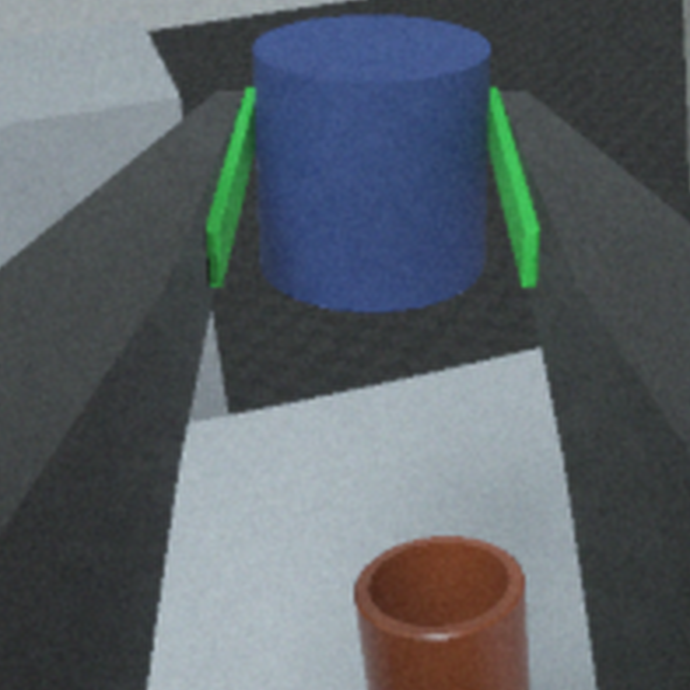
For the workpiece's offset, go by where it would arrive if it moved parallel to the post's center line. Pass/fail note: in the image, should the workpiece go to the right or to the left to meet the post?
To the right
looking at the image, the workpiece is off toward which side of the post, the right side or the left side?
the left side
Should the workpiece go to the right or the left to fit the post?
It should go to the right.
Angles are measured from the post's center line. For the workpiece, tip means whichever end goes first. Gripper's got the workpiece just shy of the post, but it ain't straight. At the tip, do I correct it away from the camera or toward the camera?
Toward
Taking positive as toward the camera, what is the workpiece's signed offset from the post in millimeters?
-14.5 mm
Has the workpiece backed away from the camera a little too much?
Yes
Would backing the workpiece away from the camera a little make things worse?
Yes
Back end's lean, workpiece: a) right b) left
a
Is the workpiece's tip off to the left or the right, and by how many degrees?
The left, 5.6°
